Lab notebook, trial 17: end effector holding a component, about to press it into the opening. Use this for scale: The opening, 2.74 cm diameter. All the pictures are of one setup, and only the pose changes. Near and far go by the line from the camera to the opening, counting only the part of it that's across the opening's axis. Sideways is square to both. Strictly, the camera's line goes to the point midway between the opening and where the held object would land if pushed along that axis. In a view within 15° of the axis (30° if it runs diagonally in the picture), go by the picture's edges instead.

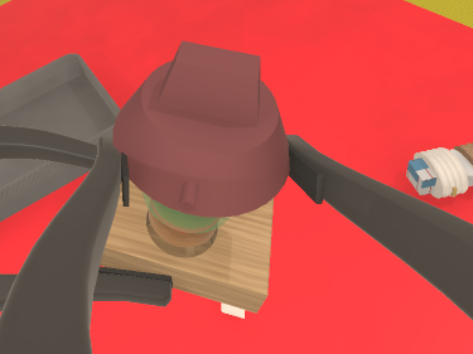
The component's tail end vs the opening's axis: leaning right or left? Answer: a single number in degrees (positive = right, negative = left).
+1

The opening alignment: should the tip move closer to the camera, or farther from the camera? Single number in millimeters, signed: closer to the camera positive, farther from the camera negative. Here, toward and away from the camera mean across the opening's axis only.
+0.1

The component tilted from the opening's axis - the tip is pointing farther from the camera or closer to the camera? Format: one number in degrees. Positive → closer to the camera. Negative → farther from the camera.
+4
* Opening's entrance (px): (181, 222)
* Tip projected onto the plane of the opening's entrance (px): (181, 222)

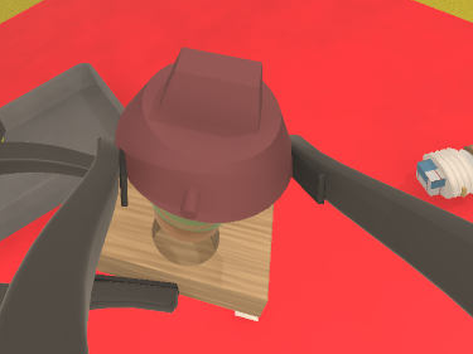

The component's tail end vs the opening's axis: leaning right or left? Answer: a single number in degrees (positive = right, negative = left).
+3

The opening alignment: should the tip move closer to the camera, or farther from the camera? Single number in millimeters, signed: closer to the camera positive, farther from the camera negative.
+0.4
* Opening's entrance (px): (185, 232)
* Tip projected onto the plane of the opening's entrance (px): (184, 231)

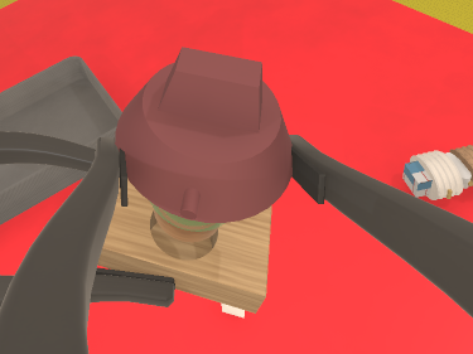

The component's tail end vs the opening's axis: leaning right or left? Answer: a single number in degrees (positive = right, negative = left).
0

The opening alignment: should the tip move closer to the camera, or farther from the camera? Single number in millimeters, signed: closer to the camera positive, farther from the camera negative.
0.0

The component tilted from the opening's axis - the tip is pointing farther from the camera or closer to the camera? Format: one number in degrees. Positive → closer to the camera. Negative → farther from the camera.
0
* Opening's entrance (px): (183, 226)
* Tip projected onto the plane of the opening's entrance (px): (183, 226)

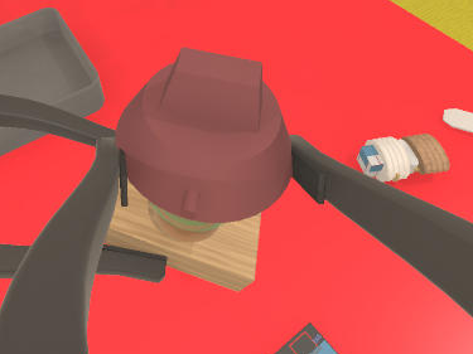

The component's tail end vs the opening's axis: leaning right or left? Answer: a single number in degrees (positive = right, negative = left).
-8

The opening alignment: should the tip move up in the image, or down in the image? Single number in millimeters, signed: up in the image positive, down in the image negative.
+6.1

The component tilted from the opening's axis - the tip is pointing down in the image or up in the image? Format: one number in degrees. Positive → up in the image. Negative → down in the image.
-7
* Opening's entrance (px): (180, 208)
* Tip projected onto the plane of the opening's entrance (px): (178, 223)

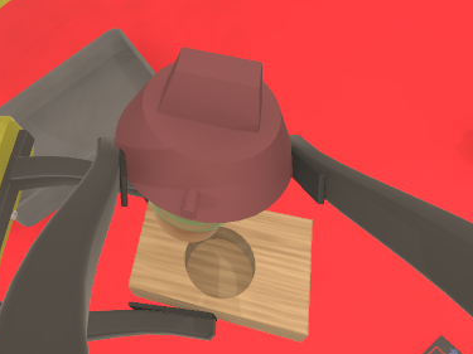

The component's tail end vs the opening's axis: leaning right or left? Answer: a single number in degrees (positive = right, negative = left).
+10

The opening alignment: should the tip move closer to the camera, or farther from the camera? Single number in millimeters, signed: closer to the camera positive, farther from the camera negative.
+13.2

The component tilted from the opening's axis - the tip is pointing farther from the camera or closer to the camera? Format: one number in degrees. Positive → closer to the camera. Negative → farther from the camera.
+8
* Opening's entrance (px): (219, 260)
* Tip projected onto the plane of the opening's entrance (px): (189, 228)

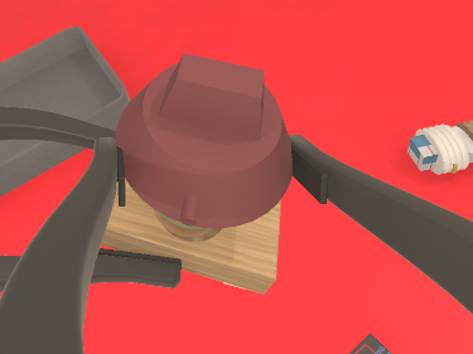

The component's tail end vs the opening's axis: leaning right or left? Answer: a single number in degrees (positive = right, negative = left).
0

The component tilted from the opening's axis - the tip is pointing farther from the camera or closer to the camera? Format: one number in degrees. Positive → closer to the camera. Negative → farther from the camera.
0
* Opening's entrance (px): (191, 207)
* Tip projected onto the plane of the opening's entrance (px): (185, 206)

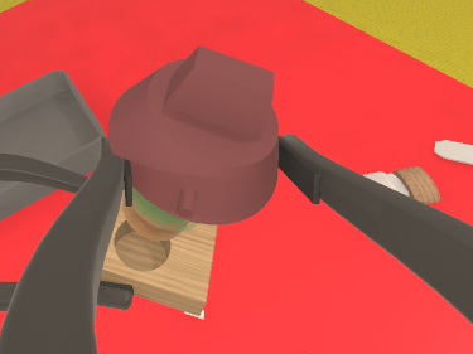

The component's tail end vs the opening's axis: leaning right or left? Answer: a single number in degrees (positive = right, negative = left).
+10

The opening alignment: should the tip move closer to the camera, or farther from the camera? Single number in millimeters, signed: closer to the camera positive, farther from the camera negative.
-10.8
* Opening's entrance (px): (142, 242)
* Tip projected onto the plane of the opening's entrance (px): (143, 265)

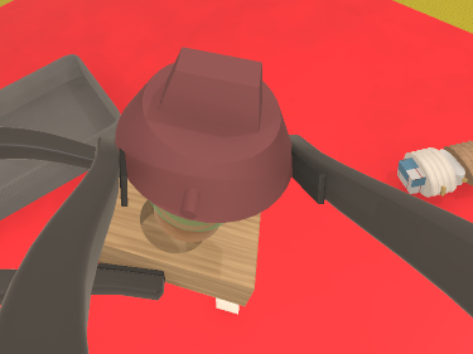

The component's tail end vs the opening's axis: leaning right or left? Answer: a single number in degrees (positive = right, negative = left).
0

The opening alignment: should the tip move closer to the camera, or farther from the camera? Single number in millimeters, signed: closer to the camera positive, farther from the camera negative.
-1.1

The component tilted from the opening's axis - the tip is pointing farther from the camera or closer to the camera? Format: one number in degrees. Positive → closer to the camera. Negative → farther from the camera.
0
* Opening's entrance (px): (173, 220)
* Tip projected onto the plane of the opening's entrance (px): (184, 225)
